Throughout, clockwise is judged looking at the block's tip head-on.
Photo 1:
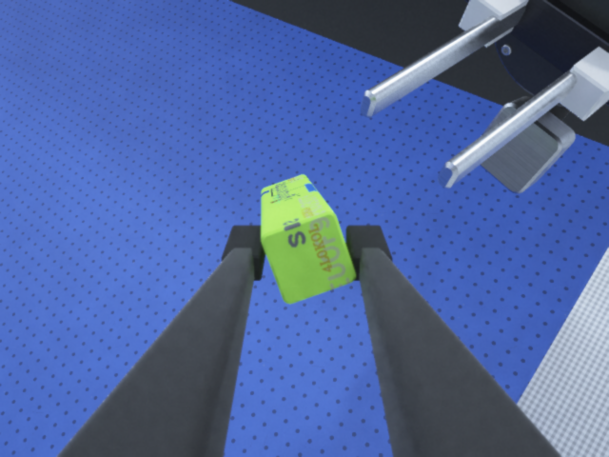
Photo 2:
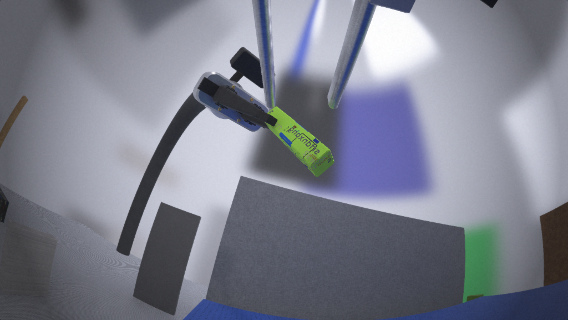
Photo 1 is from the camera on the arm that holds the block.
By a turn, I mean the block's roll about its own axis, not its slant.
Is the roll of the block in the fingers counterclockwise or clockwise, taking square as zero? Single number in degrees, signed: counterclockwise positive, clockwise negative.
-19
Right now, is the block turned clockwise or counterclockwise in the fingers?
Clockwise
